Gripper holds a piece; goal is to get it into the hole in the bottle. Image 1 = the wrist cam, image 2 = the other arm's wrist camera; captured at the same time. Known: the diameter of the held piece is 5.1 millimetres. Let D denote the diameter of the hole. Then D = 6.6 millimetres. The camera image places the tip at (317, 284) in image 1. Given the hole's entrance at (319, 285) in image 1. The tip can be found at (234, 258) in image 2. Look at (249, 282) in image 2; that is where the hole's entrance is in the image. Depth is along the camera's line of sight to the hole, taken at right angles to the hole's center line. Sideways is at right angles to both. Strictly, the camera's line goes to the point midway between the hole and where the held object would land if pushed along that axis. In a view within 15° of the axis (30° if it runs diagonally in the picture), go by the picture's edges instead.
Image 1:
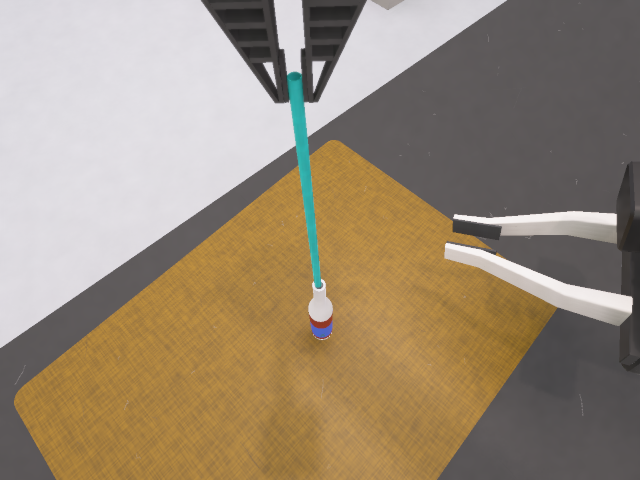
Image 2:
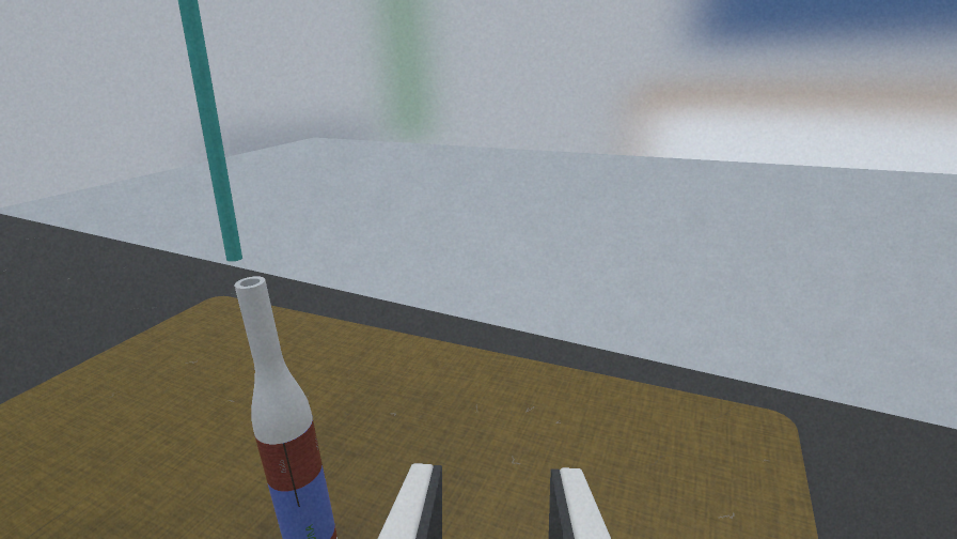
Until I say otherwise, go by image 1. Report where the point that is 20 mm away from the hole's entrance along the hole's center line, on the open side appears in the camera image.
(318, 274)
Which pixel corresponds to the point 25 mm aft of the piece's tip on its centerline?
(316, 269)
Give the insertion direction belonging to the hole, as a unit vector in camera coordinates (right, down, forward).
[0.02, 0.47, 0.88]
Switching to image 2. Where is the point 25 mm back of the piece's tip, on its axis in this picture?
(221, 186)
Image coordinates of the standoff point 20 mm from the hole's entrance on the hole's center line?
(237, 227)
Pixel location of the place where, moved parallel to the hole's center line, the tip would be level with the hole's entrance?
(240, 283)
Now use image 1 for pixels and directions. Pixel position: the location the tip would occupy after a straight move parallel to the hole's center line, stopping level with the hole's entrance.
(318, 288)
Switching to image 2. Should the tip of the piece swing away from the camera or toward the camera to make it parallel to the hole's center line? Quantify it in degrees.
1° away
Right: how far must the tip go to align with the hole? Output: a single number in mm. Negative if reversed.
+2.9
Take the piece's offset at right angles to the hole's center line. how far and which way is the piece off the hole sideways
2.9 mm left
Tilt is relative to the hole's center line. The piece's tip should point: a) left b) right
b
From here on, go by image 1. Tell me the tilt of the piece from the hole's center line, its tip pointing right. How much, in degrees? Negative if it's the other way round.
+1
